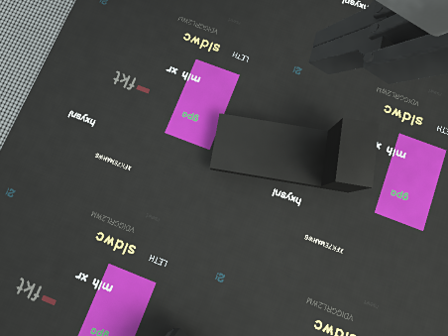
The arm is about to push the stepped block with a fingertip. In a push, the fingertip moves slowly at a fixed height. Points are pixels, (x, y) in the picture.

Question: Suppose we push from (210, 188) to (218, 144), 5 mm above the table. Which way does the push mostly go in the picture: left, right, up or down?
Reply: up

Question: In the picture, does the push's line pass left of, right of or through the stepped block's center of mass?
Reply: Left of it

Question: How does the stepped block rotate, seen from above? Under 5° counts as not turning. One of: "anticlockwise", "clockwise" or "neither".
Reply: clockwise
